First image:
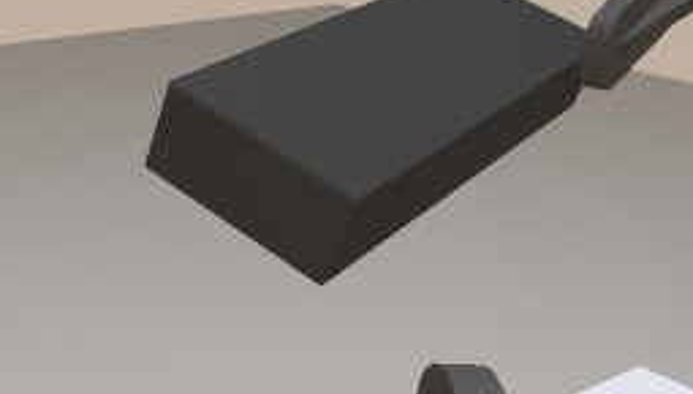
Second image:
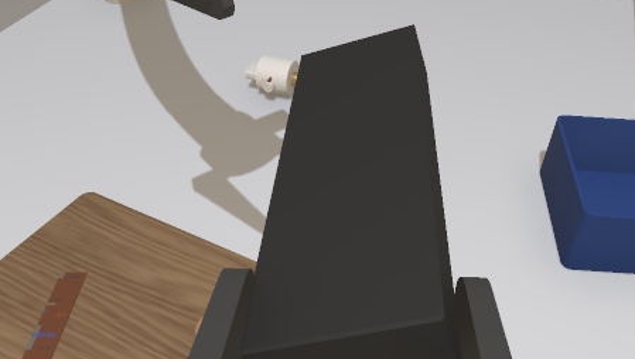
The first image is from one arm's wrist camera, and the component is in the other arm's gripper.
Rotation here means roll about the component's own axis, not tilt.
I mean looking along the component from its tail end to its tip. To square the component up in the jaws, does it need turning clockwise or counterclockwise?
Clockwise
